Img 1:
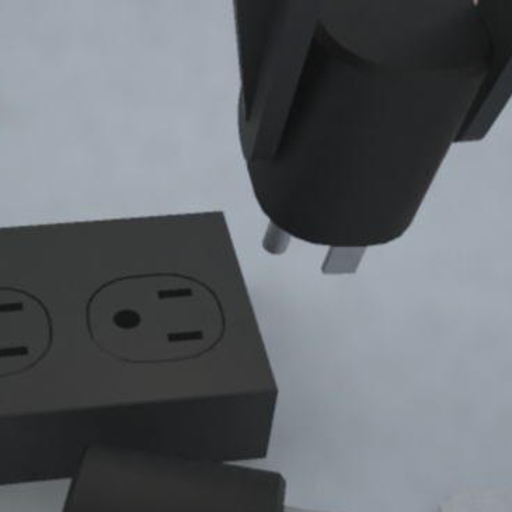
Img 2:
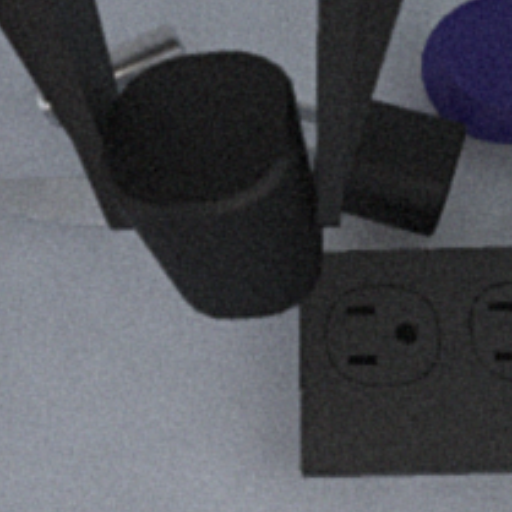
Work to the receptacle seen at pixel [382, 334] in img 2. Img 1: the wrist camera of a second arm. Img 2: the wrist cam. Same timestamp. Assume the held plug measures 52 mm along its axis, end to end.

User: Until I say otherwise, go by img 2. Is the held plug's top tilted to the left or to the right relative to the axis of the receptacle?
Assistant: Left
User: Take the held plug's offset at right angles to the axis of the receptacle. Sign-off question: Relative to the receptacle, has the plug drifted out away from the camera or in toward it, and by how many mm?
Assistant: Out away from the camera, 4.4 mm
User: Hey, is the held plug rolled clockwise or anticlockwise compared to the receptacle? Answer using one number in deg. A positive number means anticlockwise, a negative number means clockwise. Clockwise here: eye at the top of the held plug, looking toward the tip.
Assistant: 0
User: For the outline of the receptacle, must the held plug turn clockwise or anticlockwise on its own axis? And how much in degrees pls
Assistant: 0°
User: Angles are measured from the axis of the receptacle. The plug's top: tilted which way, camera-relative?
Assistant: Away from the camera.
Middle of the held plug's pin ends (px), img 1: (303, 247)
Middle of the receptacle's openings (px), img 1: (155, 316)
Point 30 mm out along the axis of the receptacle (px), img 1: (160, 198)
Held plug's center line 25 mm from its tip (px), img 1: (343, 145)
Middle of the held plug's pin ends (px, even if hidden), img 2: (265, 286)
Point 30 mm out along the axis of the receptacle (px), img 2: (395, 292)
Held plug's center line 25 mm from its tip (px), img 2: (239, 223)
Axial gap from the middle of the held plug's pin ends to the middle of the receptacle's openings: 20.5 mm
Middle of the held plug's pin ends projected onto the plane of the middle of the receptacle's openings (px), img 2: (273, 315)
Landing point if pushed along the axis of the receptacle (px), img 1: (289, 324)
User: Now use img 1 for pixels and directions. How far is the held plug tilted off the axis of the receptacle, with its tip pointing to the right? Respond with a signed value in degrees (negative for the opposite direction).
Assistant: -8
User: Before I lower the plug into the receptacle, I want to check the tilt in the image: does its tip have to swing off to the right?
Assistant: Yes
